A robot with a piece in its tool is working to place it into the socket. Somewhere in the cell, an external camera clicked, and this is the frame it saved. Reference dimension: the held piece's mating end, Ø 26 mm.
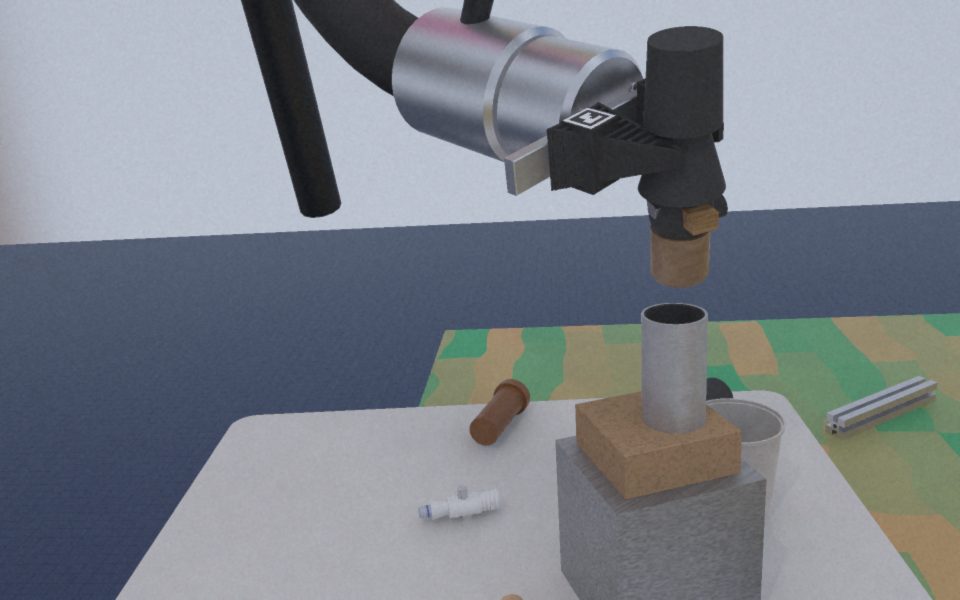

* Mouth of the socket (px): (674, 313)
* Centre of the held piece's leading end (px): (679, 272)
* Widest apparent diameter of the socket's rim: 58 px
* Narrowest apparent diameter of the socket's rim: 19 px
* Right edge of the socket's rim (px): (703, 313)
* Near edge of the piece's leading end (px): (679, 287)
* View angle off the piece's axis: 56.2 deg
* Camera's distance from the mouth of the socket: 40.2 cm
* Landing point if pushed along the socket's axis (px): (678, 311)
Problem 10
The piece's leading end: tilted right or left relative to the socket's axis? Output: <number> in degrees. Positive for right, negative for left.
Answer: -0.7
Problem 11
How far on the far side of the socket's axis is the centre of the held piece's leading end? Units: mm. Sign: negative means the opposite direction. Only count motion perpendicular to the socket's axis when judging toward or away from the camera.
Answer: 2.9
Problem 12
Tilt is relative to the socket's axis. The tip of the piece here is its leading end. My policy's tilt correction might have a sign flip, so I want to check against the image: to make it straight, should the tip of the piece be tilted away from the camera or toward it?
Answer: The tip should be tilted toward the camera.
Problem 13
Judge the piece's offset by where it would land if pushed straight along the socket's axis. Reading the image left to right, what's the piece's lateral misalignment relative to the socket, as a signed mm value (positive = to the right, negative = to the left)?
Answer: +2.1 mm
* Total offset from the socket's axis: 3.6 mm
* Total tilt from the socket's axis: 16.3 deg
